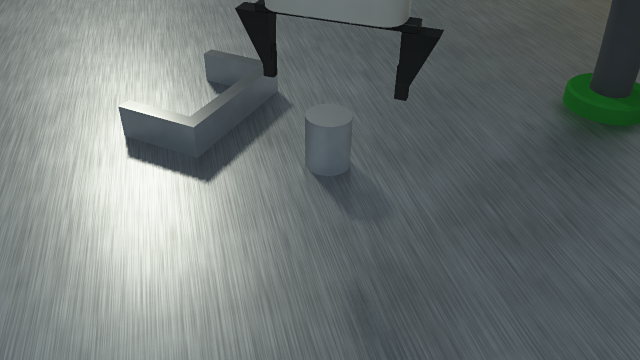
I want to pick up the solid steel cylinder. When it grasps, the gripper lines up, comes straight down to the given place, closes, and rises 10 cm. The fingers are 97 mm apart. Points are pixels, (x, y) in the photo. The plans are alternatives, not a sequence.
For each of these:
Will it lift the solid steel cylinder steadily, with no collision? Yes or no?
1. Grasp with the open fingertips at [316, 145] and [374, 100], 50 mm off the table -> No
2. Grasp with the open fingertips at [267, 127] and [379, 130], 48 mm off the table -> No
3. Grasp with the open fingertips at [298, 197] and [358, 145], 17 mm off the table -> No
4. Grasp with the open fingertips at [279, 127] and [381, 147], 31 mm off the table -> Yes
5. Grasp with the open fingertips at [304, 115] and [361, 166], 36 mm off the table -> Yes
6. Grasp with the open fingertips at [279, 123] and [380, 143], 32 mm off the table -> Yes
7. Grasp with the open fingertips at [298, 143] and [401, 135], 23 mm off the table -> Yes
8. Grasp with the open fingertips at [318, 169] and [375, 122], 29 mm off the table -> No
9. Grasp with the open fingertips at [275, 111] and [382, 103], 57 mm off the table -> No
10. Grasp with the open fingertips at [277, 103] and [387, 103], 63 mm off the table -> No
